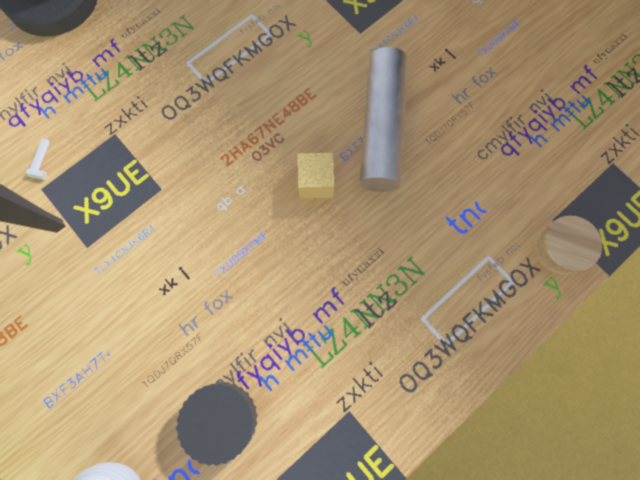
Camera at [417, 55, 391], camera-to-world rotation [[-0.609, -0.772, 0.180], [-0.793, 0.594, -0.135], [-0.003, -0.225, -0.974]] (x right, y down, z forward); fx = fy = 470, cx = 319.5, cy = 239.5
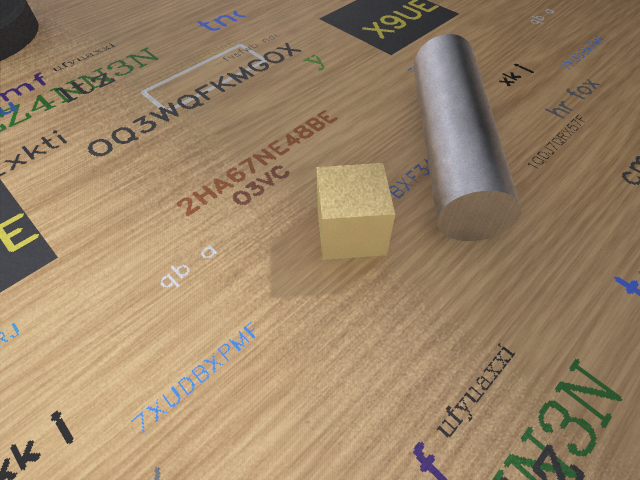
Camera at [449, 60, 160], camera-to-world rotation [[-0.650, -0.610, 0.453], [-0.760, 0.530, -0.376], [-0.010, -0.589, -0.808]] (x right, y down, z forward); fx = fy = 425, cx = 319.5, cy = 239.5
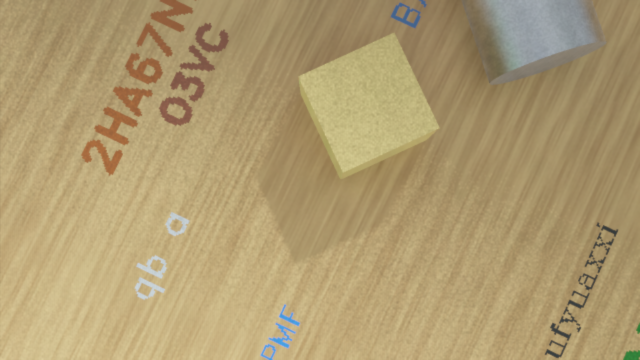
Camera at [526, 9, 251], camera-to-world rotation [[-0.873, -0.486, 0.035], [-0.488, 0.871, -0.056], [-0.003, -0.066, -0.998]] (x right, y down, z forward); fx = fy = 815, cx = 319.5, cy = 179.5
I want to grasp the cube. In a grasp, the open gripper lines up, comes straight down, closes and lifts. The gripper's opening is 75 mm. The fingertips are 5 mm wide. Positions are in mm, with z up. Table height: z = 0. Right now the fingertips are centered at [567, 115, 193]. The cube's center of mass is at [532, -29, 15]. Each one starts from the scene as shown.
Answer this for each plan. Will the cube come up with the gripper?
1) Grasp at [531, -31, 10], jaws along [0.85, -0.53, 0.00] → Yes.
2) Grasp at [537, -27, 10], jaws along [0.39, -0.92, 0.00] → Yes.
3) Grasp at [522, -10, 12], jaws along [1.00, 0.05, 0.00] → No.
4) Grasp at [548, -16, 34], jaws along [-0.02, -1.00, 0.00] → No.
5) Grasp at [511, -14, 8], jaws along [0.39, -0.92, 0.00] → No.
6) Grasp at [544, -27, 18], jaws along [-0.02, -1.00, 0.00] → No.
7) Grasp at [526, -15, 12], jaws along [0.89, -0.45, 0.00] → Yes.
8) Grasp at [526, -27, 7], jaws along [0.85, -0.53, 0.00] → Yes.
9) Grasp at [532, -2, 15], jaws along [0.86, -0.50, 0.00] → No.
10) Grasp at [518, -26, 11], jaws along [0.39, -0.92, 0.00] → No.
